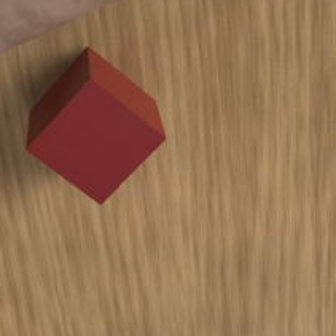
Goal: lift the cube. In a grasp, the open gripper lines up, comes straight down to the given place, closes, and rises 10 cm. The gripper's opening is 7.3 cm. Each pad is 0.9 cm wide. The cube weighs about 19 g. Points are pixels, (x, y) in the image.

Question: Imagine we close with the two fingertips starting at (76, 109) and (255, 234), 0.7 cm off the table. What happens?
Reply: A finger hits the cube on the way in.
